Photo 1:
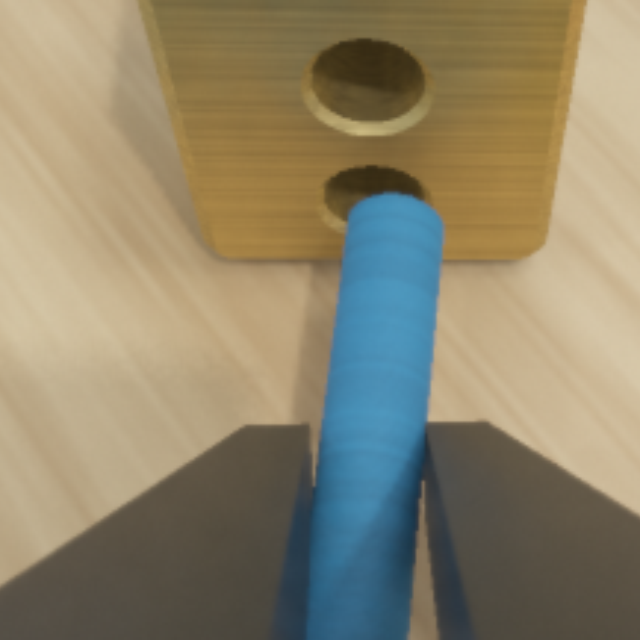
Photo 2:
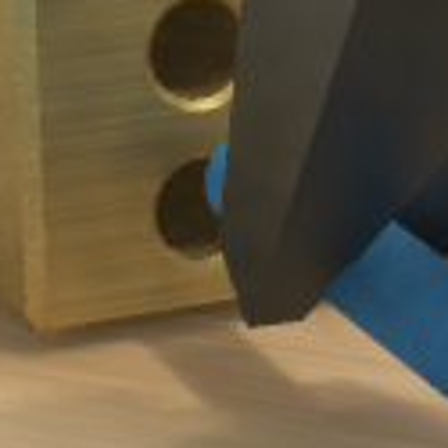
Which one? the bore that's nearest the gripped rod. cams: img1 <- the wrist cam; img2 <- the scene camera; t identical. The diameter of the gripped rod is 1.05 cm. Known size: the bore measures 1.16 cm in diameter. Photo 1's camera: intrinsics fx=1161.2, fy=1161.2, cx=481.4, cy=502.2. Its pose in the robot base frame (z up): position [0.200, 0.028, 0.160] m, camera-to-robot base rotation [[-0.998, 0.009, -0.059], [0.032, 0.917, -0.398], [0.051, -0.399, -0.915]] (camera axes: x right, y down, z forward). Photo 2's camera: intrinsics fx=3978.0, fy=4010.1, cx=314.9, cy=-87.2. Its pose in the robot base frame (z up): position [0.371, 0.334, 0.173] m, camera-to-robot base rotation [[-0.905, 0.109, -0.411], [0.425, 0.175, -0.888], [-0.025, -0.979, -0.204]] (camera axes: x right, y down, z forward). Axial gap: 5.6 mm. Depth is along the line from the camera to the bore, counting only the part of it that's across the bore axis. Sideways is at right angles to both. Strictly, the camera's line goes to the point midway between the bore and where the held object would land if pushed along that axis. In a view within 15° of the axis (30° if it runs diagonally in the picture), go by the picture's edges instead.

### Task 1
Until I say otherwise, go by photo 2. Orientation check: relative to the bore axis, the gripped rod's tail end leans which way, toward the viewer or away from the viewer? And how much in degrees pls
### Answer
toward, 4 degrees

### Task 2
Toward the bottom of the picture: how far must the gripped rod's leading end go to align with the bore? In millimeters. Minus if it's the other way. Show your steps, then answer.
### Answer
Tip at (247, 176), bore at (206, 210)
Gap along the axis ≈ 5.6 mm
Pushed straight in, it lands at (226, 164)
Its miss has a component of 50.6 px toward the top of the picture
Scale that way ≈ 9.11 px/mm
Offset = 50.6 / 9.11 = 5.6 mm
Answer: 5.6

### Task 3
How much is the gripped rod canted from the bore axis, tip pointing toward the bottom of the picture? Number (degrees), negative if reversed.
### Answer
-3

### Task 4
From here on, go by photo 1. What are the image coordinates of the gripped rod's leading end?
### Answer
(397, 218)

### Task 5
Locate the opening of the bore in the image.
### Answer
(374, 204)

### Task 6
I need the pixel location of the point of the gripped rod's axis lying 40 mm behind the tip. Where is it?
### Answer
(359, 562)

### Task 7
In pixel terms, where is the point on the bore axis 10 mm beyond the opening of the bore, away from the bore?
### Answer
(373, 278)

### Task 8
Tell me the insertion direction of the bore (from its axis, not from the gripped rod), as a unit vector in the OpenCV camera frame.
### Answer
[-0.03, -0.92, 0.40]

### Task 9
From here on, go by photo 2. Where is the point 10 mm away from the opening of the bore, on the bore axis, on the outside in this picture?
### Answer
(243, 233)

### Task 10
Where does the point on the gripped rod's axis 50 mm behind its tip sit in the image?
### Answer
(413, 303)

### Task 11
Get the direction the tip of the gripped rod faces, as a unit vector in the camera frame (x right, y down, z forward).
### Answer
[-0.34, -0.19, 0.92]

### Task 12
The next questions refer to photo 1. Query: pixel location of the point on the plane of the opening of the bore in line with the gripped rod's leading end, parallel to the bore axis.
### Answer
(396, 176)

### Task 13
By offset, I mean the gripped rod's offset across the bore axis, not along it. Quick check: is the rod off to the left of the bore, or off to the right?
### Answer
It's off to the right.

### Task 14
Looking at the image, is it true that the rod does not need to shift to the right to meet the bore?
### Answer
Yes
